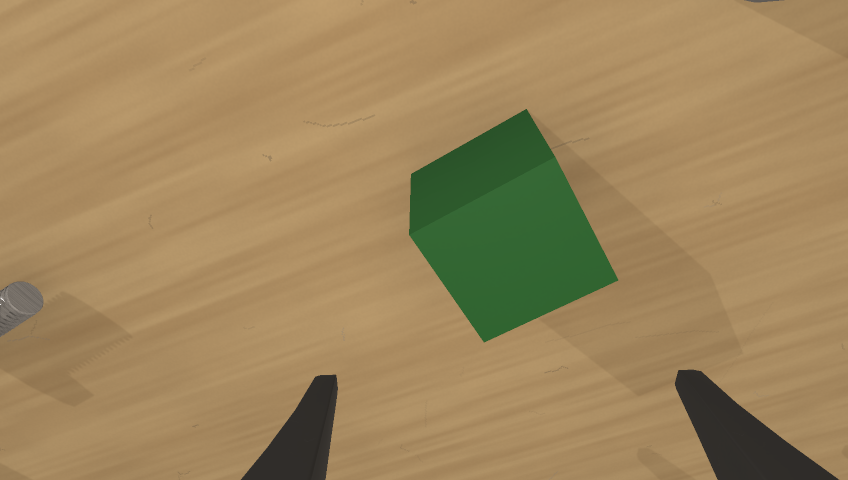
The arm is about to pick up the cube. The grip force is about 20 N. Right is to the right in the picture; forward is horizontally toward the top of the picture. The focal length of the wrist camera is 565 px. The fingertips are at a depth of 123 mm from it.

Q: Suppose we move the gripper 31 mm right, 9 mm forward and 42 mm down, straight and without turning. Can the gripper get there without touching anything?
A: No.

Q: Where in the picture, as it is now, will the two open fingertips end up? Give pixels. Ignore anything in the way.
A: (468, 248) and (737, 245)

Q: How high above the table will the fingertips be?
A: 22 mm

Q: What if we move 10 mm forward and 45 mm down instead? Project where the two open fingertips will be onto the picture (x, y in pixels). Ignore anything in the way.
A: (354, 241) and (619, 238)

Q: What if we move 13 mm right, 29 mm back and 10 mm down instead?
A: (399, 441) and (685, 437)

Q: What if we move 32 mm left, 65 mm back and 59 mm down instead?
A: (282, 402) and (484, 400)
